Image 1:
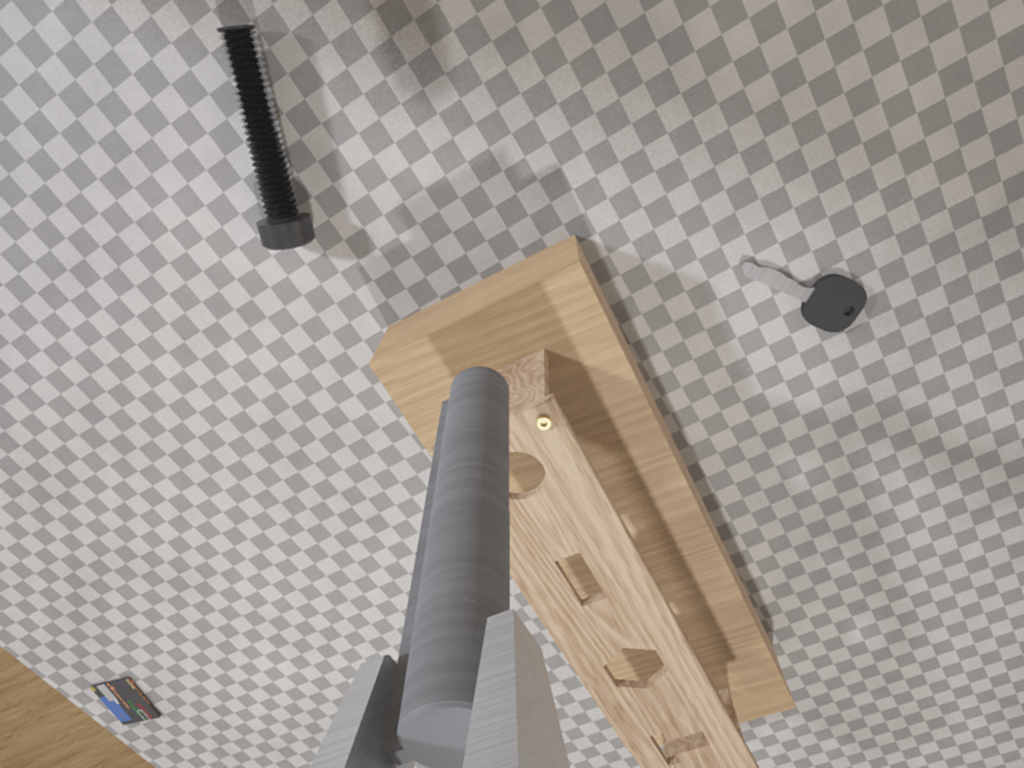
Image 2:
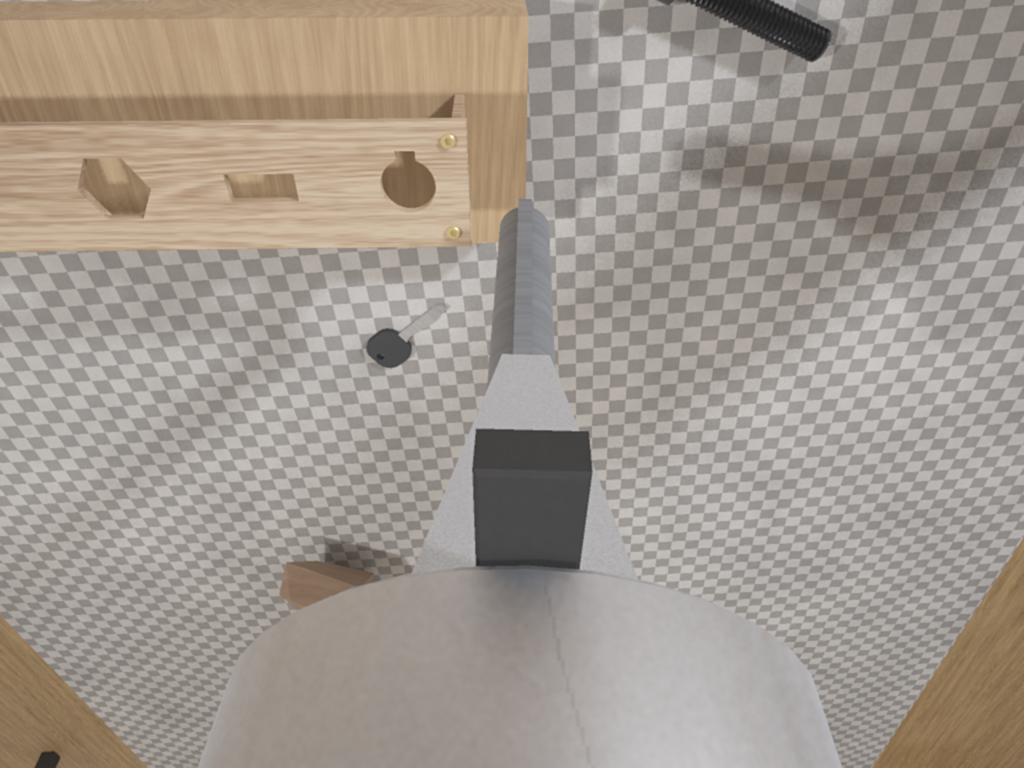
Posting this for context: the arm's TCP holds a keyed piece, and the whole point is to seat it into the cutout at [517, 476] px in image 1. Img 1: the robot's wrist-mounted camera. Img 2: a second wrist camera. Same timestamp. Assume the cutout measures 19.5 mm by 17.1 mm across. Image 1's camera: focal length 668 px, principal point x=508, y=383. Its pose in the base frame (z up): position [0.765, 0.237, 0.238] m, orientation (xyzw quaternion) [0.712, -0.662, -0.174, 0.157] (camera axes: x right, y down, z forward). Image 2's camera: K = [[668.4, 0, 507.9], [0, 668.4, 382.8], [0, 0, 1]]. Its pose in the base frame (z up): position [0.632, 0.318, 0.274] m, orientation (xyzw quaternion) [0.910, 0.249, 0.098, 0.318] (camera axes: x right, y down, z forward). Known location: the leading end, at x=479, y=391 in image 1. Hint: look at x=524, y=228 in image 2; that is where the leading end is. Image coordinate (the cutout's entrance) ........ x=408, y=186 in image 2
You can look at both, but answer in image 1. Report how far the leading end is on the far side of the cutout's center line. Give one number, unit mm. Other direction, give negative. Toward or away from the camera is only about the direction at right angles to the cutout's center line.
-34.1
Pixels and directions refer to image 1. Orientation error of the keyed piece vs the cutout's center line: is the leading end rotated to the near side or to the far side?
Near side
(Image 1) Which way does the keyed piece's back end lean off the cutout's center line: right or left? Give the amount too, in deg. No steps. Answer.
Right, 3°
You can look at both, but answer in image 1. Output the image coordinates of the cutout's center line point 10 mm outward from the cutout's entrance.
x=515, y=496
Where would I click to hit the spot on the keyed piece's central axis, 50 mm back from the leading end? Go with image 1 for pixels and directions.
x=470, y=522
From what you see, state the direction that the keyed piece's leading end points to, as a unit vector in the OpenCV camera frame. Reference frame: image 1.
[0.00, -0.48, 0.88]
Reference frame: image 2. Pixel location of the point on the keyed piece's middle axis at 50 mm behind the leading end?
x=522, y=325
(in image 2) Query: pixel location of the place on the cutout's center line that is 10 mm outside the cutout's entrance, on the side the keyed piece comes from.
x=404, y=199
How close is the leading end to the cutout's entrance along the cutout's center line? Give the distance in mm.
13.4 mm
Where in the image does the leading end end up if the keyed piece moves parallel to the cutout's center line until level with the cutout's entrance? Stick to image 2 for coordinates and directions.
x=522, y=209
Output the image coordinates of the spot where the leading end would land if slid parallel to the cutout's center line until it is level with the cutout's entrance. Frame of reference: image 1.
x=483, y=368
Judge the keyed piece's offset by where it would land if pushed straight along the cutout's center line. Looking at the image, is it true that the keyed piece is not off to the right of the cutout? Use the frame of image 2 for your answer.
No
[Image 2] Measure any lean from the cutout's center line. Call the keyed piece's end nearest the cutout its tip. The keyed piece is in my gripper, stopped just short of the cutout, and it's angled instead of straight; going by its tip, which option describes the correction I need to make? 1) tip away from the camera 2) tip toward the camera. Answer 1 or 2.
1
